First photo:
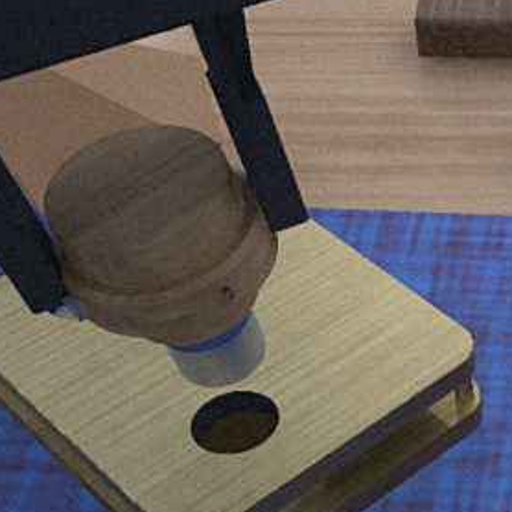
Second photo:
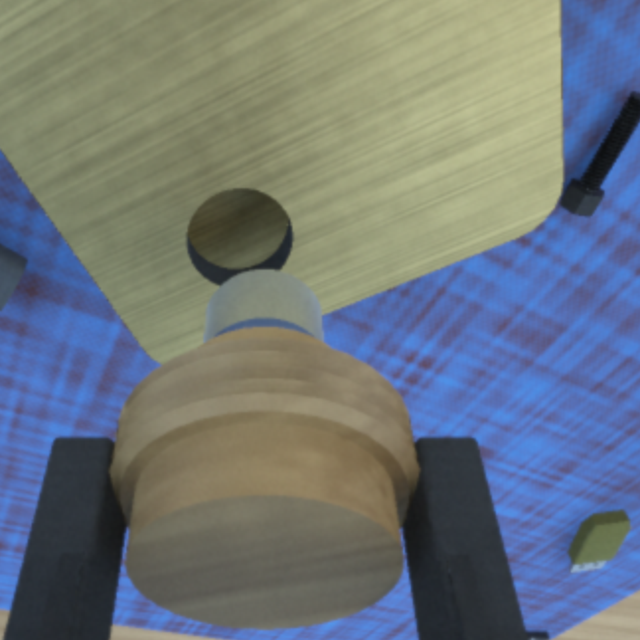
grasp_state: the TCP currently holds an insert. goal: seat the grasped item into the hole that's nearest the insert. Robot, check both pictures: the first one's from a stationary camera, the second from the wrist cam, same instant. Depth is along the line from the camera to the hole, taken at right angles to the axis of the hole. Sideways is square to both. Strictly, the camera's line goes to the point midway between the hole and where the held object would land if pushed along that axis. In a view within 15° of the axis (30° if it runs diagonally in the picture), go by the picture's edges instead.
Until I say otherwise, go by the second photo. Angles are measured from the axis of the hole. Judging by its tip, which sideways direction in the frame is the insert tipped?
Right
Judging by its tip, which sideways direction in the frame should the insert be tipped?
Left
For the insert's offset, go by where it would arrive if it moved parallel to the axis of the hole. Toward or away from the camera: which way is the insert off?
Away from the camera
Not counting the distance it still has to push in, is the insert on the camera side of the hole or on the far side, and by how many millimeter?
On the far side, 2 mm.
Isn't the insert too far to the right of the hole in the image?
Yes
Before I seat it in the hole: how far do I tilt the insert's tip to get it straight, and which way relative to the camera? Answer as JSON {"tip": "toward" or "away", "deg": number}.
{"tip": "away", "deg": 2}
